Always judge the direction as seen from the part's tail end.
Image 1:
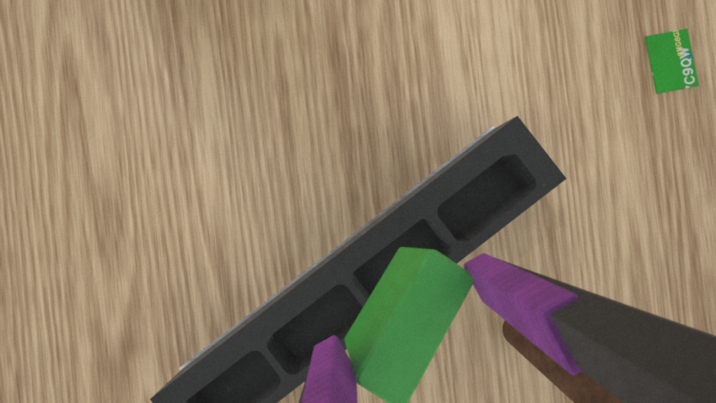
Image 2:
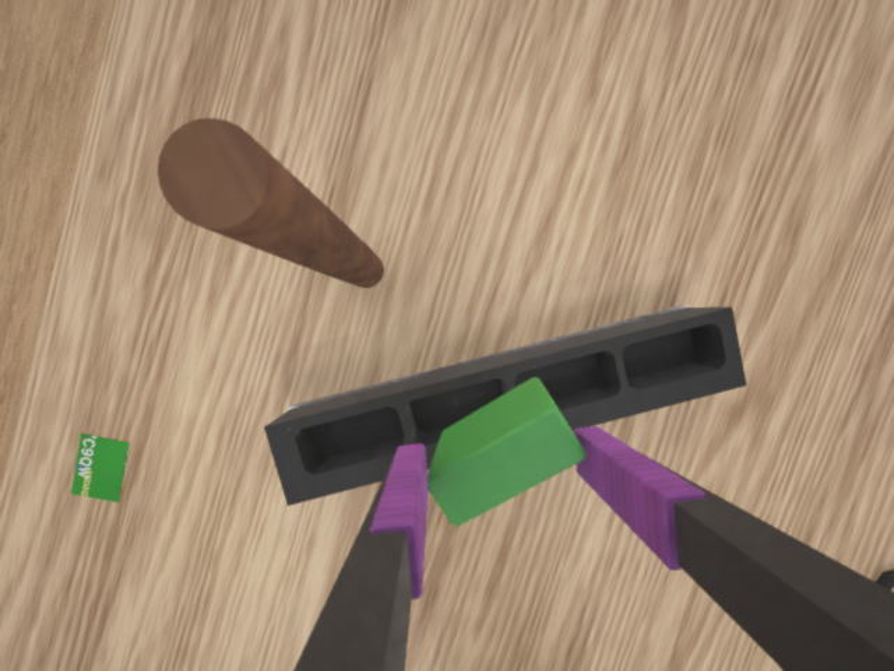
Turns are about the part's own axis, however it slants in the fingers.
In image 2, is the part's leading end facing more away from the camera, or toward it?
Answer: away

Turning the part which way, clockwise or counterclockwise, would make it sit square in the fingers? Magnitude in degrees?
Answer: 28° clockwise

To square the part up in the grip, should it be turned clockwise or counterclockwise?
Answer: clockwise
